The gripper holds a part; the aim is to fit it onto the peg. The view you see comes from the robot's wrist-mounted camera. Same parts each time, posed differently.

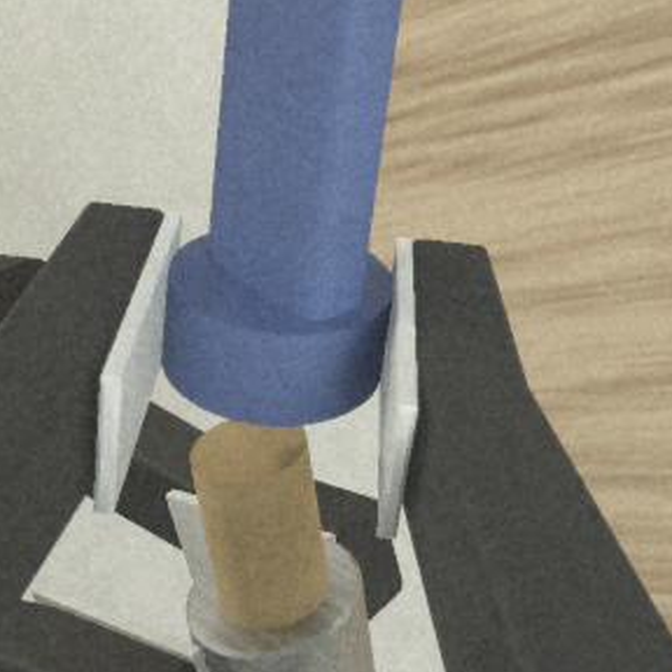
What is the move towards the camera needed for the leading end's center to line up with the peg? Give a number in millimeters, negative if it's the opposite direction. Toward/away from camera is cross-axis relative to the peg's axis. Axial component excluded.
-2.5
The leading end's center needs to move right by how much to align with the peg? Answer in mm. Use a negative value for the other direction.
-4.2
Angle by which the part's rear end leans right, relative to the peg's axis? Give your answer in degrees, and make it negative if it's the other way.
13.1
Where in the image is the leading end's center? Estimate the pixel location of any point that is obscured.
[273, 363]
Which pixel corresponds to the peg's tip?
[248, 447]
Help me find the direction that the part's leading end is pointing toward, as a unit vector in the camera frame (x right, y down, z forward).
[-0.15, 0.92, 0.36]

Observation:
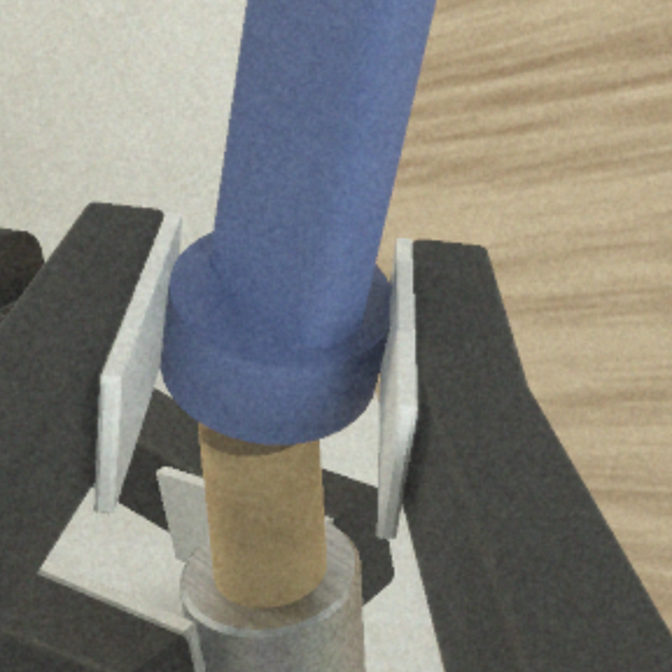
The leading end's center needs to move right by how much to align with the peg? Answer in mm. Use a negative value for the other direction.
-1.8
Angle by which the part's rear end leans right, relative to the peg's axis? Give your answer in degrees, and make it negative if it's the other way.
11.1
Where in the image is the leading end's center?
[269, 366]
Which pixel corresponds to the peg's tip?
[258, 420]
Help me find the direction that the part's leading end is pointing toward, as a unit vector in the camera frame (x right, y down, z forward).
[-0.21, 0.84, 0.50]

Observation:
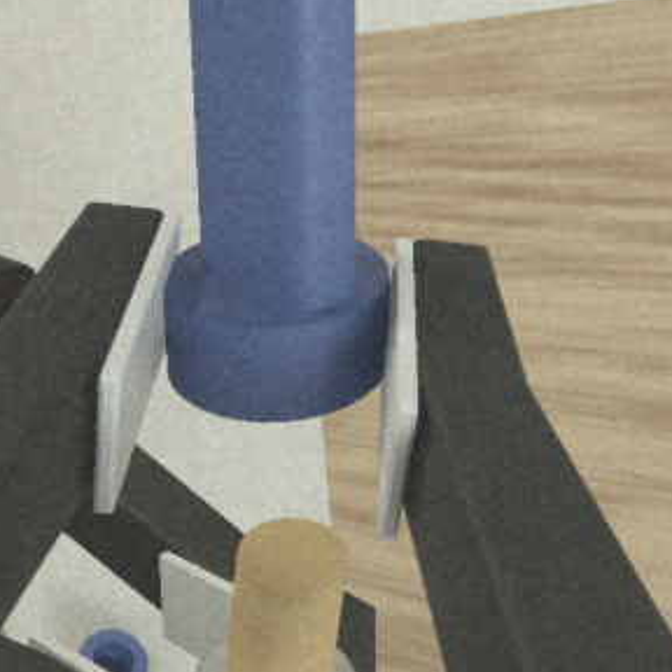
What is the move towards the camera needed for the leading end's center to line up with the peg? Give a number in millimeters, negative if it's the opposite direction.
-3.7
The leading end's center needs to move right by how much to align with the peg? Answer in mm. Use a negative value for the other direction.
4.2
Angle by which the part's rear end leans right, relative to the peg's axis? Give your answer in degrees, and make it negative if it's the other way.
-6.9
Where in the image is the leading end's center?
[279, 362]
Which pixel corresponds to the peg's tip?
[293, 554]
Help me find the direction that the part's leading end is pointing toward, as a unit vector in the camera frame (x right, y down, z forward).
[-0.02, 0.94, 0.34]

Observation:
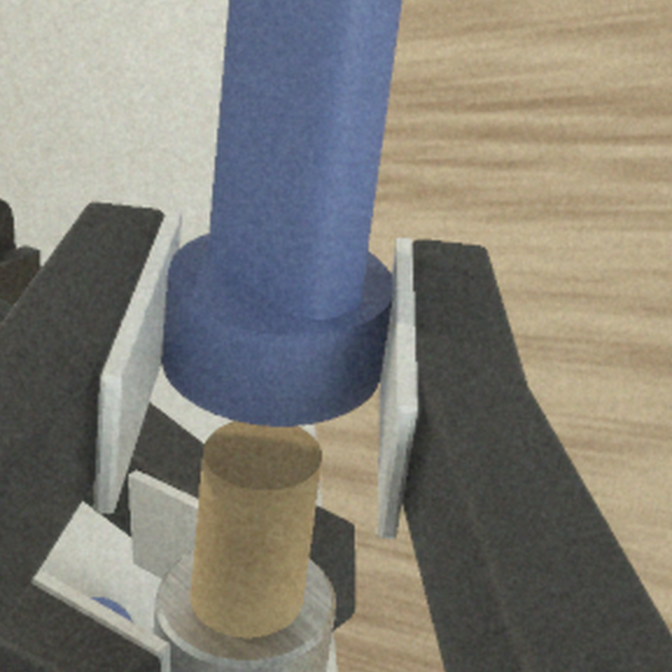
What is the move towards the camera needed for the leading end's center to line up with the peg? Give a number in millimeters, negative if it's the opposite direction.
0.0
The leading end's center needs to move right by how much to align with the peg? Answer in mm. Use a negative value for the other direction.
0.0
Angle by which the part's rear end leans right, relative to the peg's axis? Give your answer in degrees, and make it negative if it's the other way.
0.0
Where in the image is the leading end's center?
[273, 363]
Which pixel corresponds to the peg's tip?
[263, 452]
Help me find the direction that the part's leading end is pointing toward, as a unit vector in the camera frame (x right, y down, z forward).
[-0.15, 0.92, 0.36]

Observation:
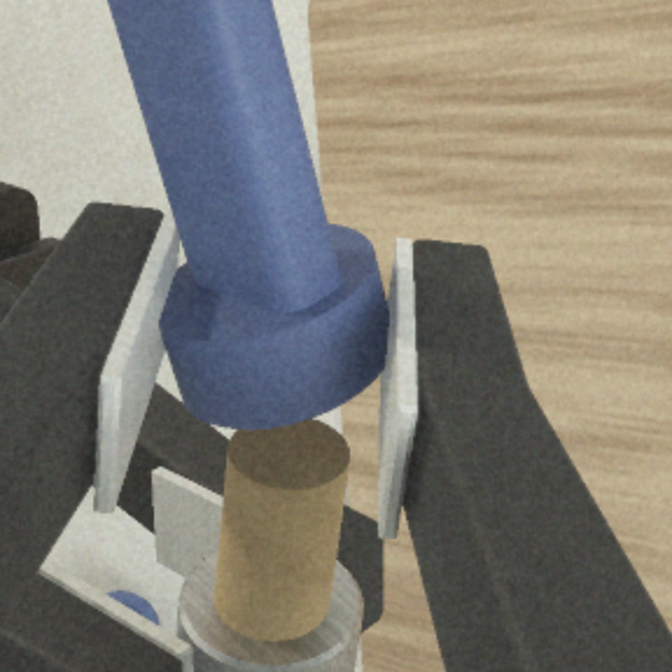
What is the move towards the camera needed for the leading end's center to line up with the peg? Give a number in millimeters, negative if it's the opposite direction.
4.1
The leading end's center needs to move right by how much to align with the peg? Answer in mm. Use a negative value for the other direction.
1.2
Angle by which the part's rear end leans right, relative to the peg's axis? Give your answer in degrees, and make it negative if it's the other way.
-18.7
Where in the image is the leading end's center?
[288, 362]
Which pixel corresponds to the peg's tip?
[289, 450]
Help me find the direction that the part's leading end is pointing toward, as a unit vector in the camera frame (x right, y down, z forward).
[0.18, 0.90, 0.38]

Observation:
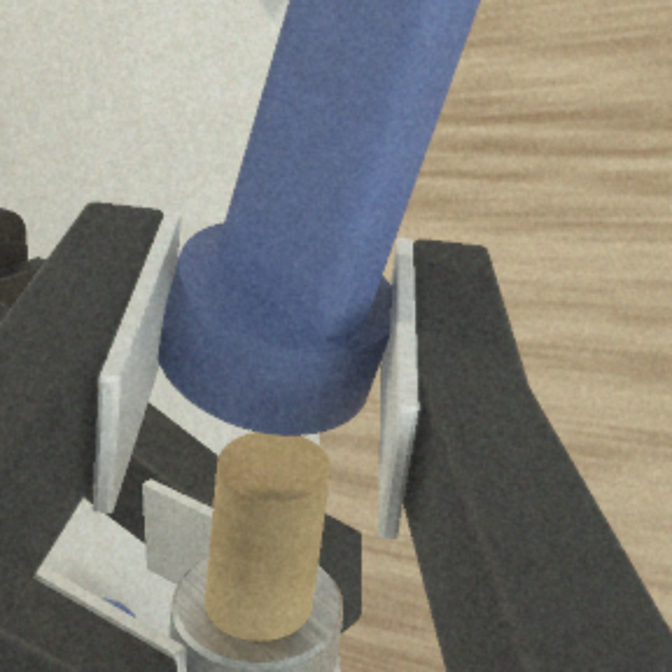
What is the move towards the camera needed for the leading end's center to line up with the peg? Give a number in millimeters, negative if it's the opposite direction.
-4.7
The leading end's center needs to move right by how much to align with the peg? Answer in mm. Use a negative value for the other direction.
2.5
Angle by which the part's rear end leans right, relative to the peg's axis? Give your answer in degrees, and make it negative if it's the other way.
9.7
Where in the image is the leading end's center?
[264, 363]
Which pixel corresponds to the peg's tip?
[274, 464]
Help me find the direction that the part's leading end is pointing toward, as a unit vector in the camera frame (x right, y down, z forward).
[-0.31, 0.87, 0.39]

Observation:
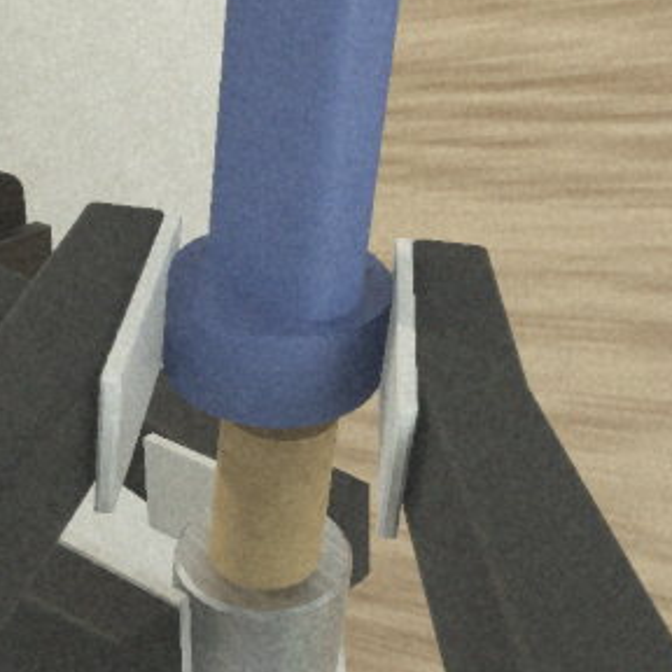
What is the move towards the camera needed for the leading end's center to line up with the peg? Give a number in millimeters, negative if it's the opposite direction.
-2.7
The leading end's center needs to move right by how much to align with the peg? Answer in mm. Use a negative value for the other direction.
1.4
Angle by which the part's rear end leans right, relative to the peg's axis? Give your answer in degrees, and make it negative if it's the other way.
-0.4
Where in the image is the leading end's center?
[273, 363]
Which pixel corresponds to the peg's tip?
[281, 405]
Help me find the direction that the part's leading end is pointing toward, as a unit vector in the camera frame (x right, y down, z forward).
[-0.14, 0.92, 0.37]

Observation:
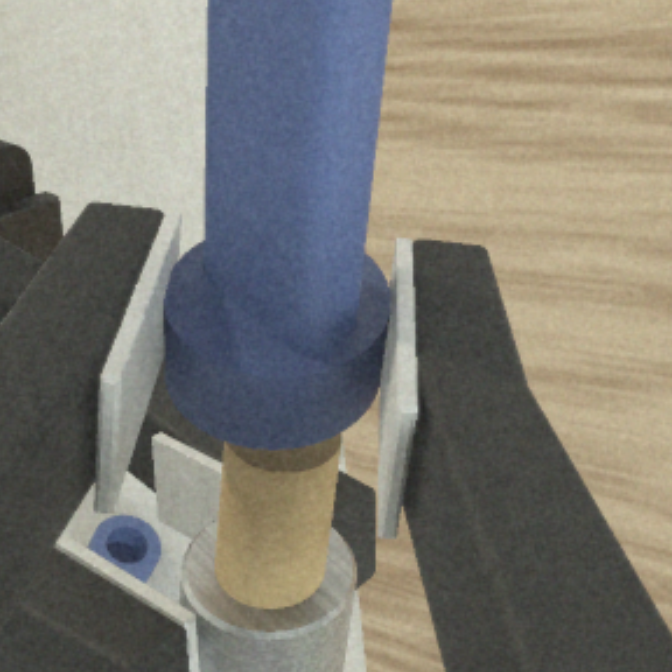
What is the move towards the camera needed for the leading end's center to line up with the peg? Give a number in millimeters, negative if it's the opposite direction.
0.3
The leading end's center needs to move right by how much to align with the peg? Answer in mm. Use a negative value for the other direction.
1.8
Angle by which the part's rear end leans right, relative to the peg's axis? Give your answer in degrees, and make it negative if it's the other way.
-1.3
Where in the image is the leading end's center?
[274, 367]
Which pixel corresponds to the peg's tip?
[284, 432]
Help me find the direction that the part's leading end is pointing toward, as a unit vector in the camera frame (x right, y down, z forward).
[-0.12, 0.82, 0.56]
